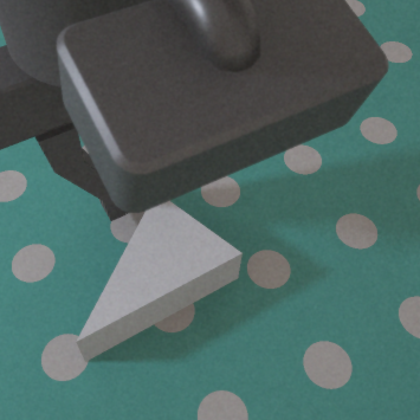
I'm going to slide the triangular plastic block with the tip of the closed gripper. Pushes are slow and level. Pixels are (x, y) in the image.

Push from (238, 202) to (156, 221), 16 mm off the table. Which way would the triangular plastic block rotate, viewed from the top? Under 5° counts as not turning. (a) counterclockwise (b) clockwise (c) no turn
a
